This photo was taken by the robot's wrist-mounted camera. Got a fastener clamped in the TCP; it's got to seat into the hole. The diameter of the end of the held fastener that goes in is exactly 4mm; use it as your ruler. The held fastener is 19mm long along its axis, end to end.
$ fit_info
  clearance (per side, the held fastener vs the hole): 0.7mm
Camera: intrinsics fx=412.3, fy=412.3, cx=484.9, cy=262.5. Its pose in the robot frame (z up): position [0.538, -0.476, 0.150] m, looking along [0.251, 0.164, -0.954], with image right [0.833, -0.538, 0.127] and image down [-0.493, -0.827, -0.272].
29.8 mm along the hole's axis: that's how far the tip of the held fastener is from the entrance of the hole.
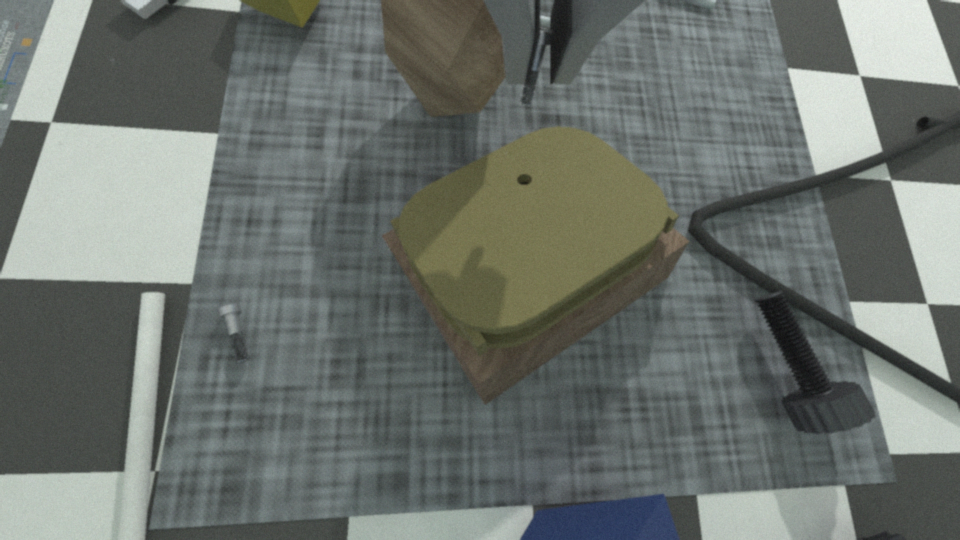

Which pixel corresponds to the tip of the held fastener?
(525, 103)
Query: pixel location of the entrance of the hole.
(524, 179)
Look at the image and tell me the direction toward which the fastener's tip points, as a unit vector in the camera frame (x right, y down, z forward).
[-0.17, 0.75, 0.64]
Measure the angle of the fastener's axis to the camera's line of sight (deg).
72°
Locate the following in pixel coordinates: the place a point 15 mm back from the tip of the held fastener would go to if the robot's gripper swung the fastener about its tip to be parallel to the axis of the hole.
(526, 53)
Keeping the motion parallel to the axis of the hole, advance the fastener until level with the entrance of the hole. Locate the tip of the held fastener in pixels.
(524, 175)
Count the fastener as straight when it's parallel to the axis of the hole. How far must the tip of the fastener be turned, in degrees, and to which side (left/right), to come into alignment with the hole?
12 degrees, right
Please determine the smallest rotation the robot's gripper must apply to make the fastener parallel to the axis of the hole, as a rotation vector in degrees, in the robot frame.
[7, -20, 7]
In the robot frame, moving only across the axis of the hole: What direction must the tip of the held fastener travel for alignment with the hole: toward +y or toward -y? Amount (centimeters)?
-y, 0.14 cm
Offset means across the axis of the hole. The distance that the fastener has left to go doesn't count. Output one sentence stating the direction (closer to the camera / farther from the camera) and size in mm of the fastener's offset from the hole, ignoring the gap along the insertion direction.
The fastener is 1.8 mm farther from the camera.
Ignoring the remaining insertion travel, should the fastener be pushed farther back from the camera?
No.
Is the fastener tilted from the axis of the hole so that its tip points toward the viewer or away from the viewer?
toward
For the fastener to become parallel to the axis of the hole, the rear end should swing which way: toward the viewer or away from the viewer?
toward
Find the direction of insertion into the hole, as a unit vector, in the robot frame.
[0.00, -0.34, -0.94]
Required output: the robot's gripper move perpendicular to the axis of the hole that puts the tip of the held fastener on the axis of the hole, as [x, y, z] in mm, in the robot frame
[-1.0, -1.4, 0.5]
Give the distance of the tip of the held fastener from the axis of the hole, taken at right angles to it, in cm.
0.18 cm
